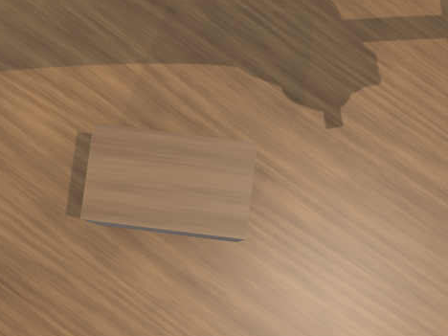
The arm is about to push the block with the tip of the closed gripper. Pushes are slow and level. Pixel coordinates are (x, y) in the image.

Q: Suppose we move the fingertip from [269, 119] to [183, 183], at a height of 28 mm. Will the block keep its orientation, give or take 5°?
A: No.
